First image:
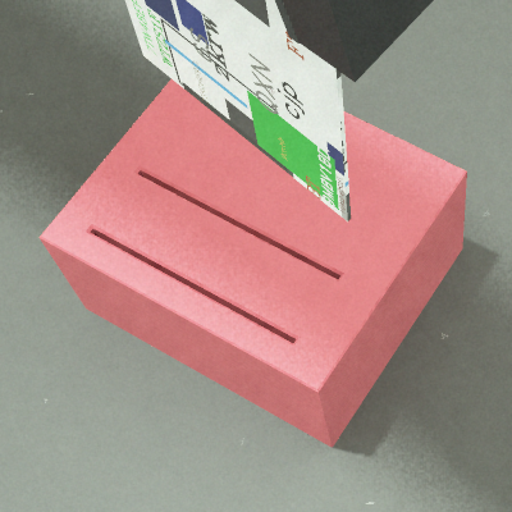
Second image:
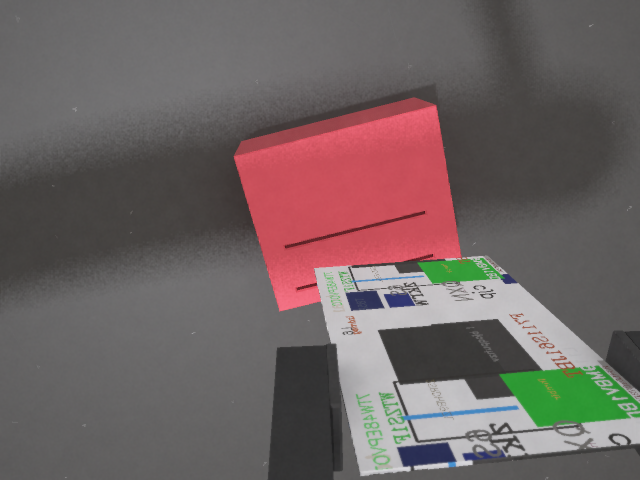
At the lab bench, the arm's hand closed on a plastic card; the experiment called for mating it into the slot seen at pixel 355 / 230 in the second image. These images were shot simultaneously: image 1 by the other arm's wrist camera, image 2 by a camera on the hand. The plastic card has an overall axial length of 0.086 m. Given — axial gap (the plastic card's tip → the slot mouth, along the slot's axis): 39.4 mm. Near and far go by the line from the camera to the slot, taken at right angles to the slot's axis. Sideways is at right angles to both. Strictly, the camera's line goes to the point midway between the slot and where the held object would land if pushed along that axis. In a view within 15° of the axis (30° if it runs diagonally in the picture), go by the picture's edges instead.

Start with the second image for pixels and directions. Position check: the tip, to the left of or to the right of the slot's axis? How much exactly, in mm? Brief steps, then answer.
Tip at [401, 262], slot at [355, 230]
Gap along the axis ≈ 39.4 mm
Pushed straight in, it lands at [380, 224]
Its miss has a component of 25.9 px right
Scale that way ≈ 2.67 px/mm
Offset = 25.9 / 2.67 = 9.7 mm
Answer: 9.7 mm right

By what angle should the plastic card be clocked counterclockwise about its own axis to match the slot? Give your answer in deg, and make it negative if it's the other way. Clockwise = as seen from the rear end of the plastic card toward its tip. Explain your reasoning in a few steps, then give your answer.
Across its tip, its midline runs from [318, 268] to [482, 257]
Matched to the slot, that would run from [320, 284] to [482, 241]
So it's rolled about 11° clockwise
Answer: 11
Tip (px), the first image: [244, 135]
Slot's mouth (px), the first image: [236, 222]
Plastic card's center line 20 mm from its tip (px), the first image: [229, 66]
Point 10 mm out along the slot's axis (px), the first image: [228, 197]
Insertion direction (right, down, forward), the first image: [0.01, 0.38, 0.92]
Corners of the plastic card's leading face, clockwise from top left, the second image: [318, 267], [482, 255], [482, 258], [318, 270]
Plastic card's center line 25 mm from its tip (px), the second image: [423, 296]
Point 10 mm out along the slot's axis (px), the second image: [358, 239]
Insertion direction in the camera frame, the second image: [-0.06, -0.32, 0.94]
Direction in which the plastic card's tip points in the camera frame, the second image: [-0.09, -0.32, 0.94]
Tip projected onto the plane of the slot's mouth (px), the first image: [272, 242]

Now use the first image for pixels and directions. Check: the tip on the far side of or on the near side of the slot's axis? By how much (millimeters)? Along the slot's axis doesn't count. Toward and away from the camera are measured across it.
7.5 mm to the near side

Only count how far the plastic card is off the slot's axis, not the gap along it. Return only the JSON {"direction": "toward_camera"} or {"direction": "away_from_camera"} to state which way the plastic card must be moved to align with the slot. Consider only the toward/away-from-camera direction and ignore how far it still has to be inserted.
{"direction": "away_from_camera"}

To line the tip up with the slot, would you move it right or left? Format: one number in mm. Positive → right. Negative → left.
-6.5

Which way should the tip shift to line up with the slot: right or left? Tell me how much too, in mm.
6.5 mm left
